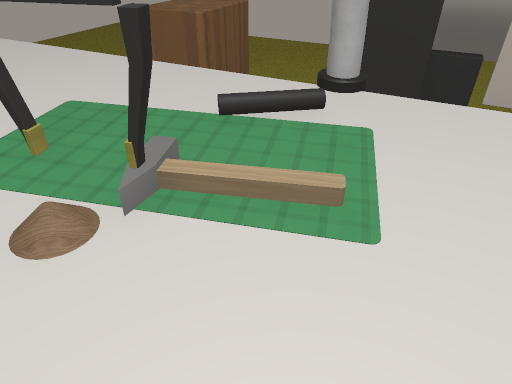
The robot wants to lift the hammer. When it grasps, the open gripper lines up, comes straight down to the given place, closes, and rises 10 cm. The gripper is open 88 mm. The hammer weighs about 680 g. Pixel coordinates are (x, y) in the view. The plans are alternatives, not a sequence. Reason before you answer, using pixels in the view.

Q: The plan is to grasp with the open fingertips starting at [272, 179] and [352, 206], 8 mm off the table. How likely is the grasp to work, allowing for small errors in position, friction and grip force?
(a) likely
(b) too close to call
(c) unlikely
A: Way in: a finger hits the hammer at [265, 170].
Answer: c

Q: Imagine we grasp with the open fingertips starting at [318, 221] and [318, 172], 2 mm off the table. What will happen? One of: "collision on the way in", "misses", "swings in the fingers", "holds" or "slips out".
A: Way in: clear.
The fingers overlap it by 20 mm from their tips.
Width at the pads: 26 mm
Once gripped, the pads press on it head-on.
Weight: about 680 g
Center of mass: [160, 168], 172 mm horizontally from the middle of where it's gripped
That's more twist than the pads can resist.
Answer: swings in the fingers
